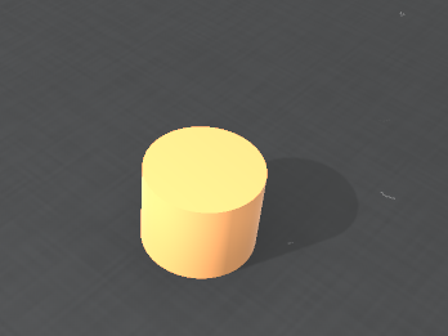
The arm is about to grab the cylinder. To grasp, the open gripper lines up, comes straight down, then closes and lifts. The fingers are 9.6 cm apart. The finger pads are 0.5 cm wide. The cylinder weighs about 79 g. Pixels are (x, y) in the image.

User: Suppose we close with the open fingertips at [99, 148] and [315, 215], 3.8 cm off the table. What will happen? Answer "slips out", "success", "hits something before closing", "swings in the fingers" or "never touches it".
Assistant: success
